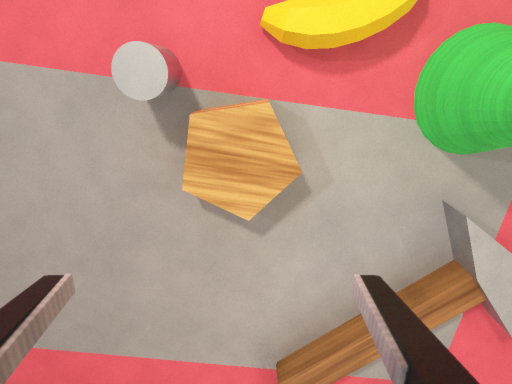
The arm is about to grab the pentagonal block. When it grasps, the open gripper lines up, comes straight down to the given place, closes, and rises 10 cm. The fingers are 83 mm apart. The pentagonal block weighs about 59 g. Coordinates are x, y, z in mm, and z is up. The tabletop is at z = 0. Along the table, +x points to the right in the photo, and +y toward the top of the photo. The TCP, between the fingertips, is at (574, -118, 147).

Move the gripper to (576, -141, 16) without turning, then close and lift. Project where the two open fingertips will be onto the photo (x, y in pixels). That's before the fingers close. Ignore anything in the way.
(175, 196) and (297, 197)

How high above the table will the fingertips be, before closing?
16 mm

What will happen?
It slips out as the fingers close.

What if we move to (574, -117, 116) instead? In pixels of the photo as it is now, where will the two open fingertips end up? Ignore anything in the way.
(113, 230) and (329, 231)

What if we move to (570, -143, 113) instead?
(116, 282) and (315, 282)
